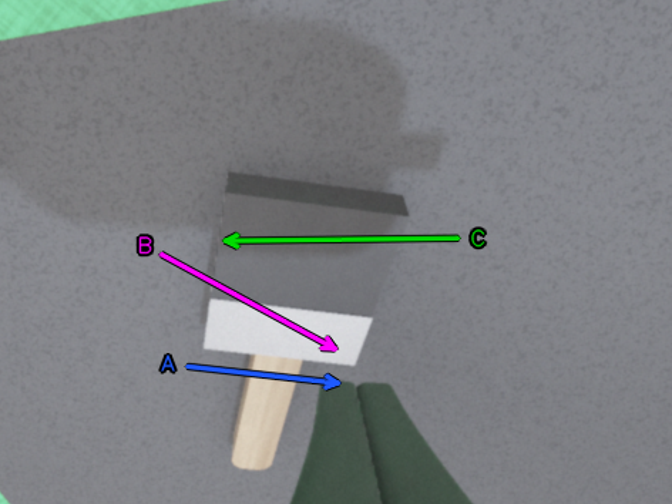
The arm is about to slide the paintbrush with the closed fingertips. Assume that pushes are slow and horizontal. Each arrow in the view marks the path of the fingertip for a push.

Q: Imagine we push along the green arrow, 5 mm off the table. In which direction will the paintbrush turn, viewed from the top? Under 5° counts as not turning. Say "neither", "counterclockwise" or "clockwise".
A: counterclockwise
